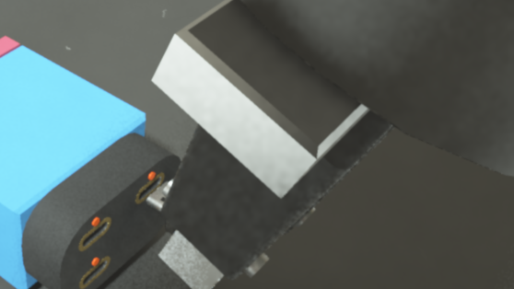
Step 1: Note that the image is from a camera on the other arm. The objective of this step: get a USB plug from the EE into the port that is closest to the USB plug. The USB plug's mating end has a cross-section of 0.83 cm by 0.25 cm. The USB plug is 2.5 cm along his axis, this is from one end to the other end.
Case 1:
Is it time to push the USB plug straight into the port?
Yes. It's lined up and straight, so guide it straight in.
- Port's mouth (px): x=150, y=188
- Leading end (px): x=156, y=192
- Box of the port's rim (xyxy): [138, 176, 161, 199]
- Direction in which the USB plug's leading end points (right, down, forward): [-0.75, -0.48, 0.46]
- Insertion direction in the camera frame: [-0.75, -0.47, 0.46]
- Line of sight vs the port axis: 65.7 deg
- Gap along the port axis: 2 mm
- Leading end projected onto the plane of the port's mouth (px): x=150, y=188
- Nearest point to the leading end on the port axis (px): x=156, y=192
